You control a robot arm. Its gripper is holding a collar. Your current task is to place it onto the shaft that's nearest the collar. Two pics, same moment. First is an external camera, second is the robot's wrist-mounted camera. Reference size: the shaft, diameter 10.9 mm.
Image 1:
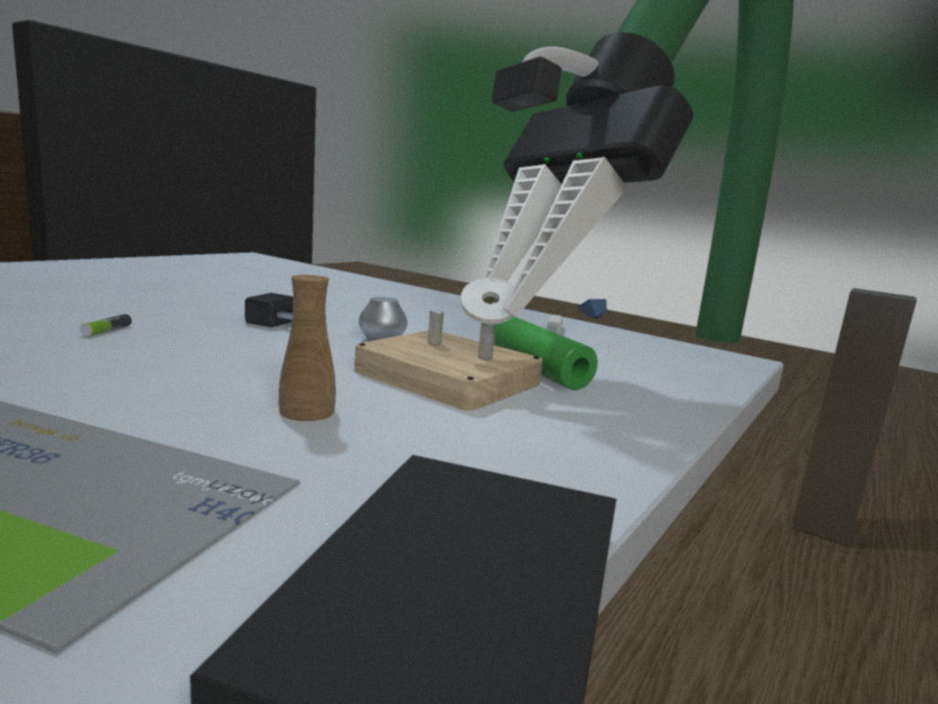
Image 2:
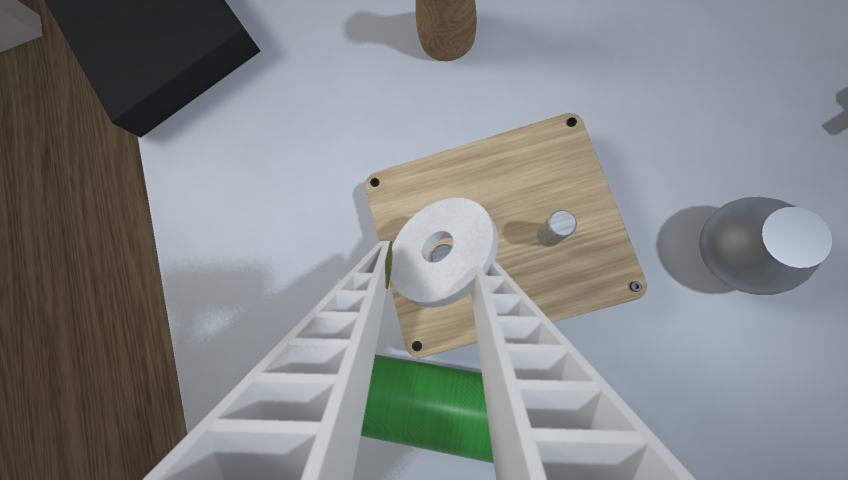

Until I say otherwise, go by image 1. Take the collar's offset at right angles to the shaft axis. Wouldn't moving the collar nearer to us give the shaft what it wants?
Yes
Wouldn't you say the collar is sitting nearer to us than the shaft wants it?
No
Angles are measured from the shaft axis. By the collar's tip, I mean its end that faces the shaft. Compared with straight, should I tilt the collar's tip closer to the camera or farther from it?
Closer to the camera.
